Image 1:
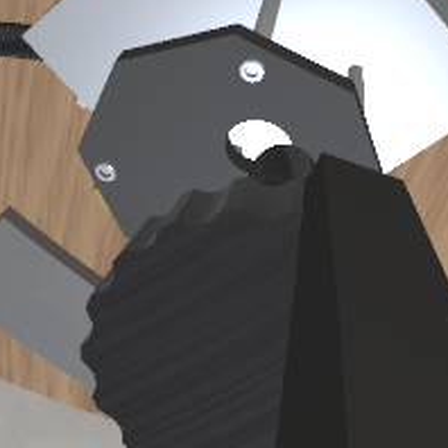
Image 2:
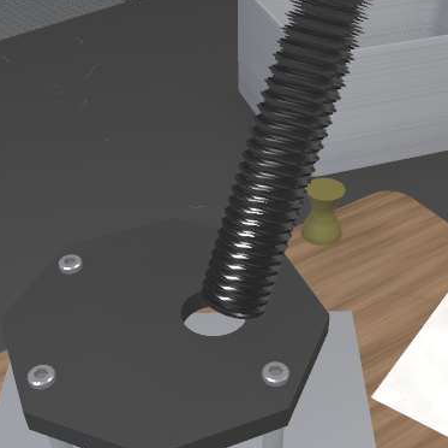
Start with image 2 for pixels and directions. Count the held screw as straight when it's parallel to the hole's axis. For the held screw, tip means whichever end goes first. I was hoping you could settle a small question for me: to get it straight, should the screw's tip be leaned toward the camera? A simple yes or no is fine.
No
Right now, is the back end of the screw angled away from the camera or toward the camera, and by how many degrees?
Away from the camera, 16 degrees
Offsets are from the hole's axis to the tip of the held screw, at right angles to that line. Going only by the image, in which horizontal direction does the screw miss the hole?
Rightward
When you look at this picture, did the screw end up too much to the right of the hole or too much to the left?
right
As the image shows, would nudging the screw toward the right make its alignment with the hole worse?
Yes
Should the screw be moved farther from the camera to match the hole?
Yes
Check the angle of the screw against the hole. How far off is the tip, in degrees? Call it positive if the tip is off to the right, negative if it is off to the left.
-18°
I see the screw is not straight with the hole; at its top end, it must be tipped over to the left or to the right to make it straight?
It must be tipped to the left.
